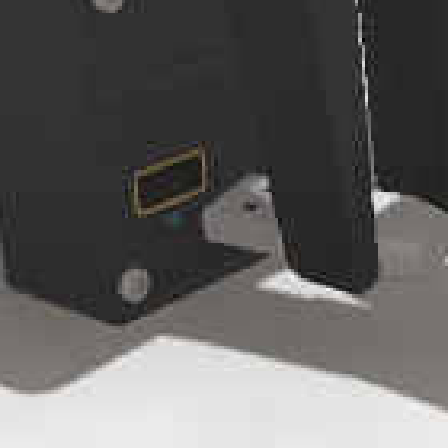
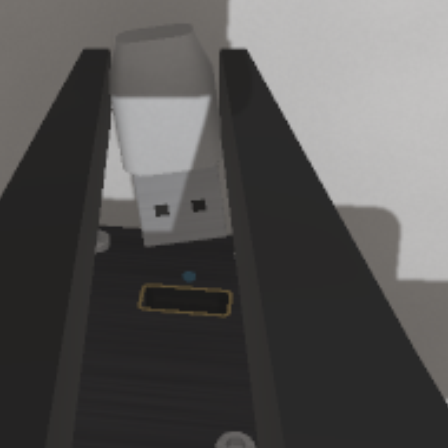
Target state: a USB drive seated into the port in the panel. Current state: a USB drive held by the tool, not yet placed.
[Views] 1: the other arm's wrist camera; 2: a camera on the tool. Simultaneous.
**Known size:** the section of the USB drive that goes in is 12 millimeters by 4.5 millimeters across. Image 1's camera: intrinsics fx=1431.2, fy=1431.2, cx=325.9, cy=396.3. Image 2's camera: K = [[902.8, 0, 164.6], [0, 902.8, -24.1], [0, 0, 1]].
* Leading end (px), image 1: (227,206)
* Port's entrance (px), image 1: (170,182)
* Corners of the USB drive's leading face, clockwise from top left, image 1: (200,210), (249,172), (253,202), (204,240)
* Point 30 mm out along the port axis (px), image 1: (341,228)
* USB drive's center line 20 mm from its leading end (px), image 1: (357,231)
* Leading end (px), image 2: (185,234)
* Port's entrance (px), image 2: (185,300)
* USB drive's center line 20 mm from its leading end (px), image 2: (166,109)
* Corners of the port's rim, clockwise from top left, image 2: (145,285), (229,292), (227,314), (140,307)
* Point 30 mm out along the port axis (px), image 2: (186,116)
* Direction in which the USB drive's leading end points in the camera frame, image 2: [0.14, 0.95, 0.28]
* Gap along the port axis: 10.4 mm
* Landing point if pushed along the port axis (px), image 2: (185,294)
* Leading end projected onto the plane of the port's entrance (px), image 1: (172,190)
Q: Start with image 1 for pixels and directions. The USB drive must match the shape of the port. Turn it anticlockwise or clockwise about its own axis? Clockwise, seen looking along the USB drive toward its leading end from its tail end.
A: Clockwise
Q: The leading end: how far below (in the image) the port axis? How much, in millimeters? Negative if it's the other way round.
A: 1.1
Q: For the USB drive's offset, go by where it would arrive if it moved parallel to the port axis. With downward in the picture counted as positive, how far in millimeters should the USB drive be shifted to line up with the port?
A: -1.1 mm
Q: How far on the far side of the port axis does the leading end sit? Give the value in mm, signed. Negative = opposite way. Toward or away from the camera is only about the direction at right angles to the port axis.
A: 0.8
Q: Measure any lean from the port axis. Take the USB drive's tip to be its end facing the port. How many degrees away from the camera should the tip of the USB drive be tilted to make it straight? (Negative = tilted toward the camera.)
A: 7.5°
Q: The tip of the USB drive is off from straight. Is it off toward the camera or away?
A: toward
